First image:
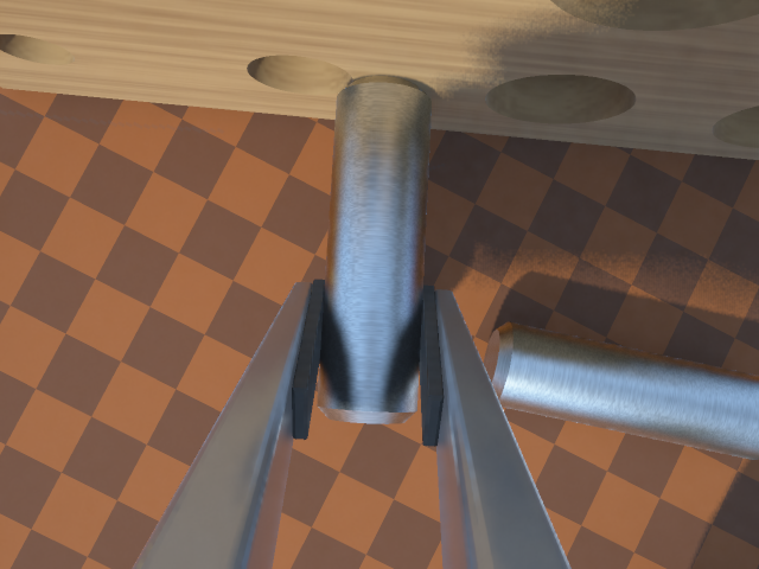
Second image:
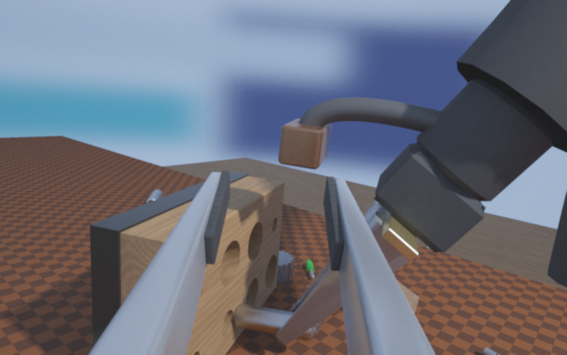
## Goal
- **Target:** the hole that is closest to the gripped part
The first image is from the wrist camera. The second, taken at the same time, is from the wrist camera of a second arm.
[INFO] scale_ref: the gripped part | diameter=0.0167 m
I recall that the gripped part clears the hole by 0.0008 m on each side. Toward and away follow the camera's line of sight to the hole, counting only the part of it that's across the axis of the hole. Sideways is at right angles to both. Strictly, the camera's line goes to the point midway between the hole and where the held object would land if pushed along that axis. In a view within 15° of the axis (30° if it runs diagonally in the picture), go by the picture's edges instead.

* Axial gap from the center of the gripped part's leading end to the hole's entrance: 0.6 mm

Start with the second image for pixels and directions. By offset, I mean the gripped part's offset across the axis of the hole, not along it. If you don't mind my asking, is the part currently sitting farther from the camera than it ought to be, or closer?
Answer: farther

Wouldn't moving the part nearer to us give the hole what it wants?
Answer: Yes
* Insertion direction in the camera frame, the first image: [0.08, -1.00, 0.05]

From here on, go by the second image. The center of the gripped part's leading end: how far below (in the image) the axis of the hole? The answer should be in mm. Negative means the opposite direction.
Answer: -6.9

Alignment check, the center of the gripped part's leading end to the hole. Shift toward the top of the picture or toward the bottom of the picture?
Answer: Down

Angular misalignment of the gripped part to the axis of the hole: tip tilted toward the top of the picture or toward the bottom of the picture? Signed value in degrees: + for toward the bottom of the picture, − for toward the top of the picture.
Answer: 4
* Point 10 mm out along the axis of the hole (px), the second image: (240, 326)
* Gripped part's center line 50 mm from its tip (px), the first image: (368, 379)
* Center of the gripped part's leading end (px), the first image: (384, 91)
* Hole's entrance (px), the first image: (300, 76)
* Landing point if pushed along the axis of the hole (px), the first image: (385, 87)
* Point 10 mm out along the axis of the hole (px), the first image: (295, 133)
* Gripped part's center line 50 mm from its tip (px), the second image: (303, 326)
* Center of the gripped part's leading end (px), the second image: (237, 314)
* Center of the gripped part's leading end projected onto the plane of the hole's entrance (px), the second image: (236, 314)
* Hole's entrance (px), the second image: (227, 323)
